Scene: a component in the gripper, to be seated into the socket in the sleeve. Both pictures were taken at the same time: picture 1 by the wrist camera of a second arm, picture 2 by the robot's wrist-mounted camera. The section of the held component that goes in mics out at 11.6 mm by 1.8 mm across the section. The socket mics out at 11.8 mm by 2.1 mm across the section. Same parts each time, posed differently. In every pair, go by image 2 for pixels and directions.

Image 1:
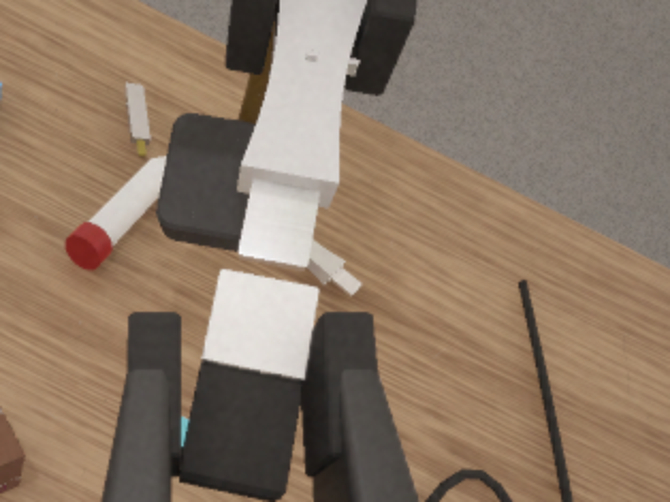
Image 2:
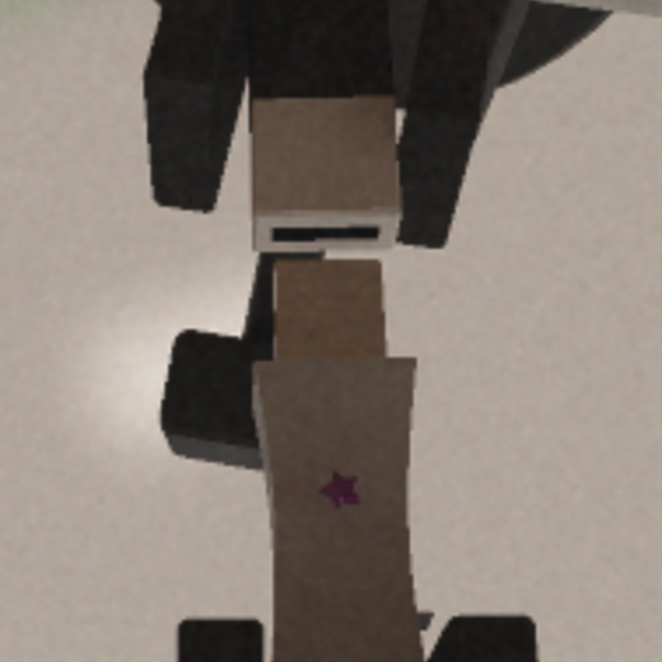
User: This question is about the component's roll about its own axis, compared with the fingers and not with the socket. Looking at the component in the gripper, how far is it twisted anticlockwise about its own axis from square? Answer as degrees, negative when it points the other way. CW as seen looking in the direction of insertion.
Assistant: 0

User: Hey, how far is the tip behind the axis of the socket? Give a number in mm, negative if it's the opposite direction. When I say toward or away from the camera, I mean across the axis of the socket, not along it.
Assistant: 0

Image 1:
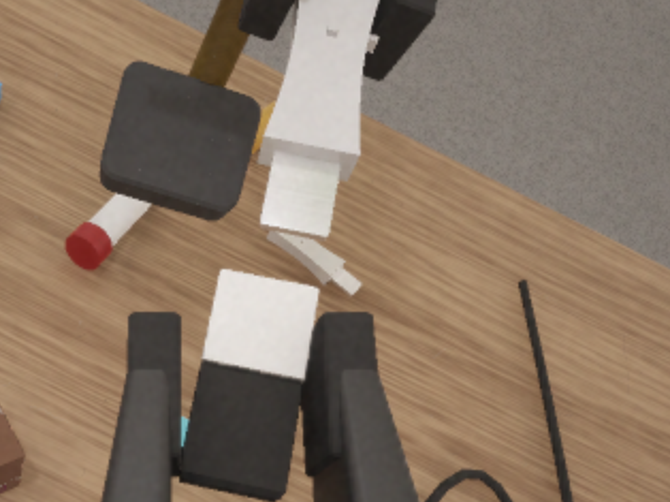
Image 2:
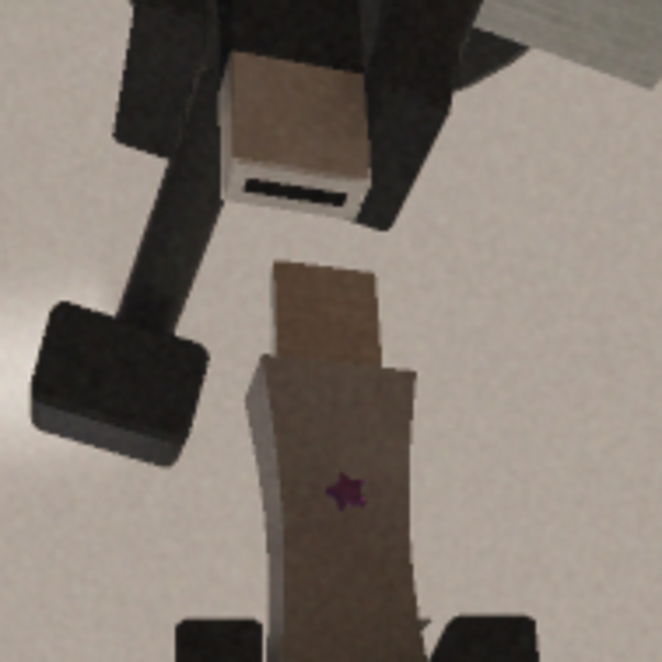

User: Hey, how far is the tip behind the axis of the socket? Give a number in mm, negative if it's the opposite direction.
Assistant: 1
